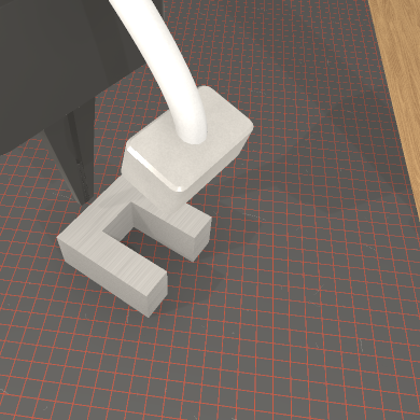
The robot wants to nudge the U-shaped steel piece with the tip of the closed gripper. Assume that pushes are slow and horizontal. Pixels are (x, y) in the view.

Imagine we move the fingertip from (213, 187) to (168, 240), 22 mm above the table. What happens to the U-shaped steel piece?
It slides, and turns clockwise by about 25° (seen from above).
